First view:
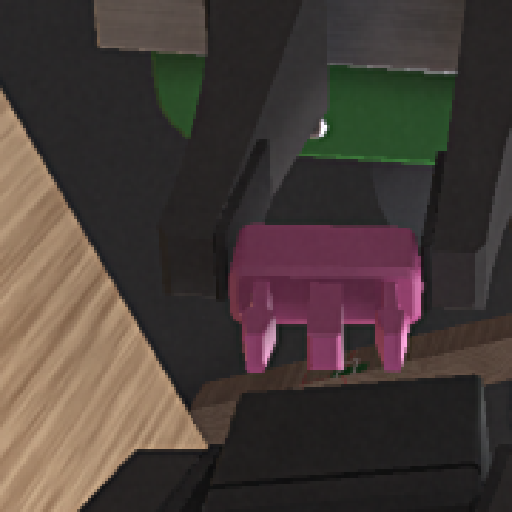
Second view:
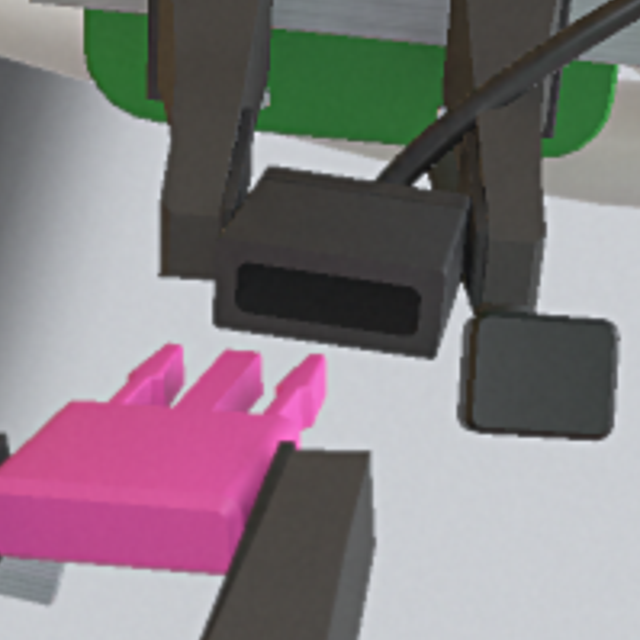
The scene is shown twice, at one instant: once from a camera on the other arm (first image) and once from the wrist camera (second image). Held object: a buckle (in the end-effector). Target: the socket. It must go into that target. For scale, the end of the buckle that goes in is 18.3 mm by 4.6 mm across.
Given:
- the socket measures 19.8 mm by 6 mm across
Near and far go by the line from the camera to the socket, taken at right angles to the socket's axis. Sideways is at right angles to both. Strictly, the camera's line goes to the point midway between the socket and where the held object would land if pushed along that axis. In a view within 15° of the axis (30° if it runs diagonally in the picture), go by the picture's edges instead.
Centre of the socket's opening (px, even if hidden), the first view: (367, 428)
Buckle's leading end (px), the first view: (324, 353)
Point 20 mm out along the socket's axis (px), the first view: (380, 345)
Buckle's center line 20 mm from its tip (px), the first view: (327, 290)
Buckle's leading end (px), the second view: (246, 369)
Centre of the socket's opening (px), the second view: (327, 299)
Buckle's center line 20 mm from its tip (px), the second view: (174, 454)
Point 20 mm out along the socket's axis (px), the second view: (286, 383)
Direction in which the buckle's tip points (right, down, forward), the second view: [0.11, -0.39, 0.91]
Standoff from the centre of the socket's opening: 13.7 mm
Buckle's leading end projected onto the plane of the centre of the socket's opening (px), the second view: (276, 313)
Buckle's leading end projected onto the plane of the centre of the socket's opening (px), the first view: (311, 411)
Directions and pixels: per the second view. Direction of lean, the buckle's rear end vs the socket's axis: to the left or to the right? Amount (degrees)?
6 degrees left
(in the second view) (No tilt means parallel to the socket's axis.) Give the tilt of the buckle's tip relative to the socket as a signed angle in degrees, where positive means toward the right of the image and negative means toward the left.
+6°
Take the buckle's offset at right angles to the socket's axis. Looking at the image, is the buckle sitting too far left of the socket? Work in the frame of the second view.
Yes
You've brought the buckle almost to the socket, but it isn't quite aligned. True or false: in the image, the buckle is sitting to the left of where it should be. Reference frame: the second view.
True
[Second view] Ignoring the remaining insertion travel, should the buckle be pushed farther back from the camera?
No.
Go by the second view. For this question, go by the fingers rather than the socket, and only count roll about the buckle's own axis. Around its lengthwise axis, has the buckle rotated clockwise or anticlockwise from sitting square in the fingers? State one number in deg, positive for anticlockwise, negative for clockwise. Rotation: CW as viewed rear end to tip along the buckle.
0
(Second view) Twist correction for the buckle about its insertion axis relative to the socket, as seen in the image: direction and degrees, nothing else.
clockwise 7°
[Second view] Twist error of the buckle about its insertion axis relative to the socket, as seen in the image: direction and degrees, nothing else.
counterclockwise 7°
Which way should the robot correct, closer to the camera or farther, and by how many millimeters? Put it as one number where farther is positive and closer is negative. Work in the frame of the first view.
+0.8 mm
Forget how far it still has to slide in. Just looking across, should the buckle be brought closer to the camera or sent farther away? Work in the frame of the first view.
farther away
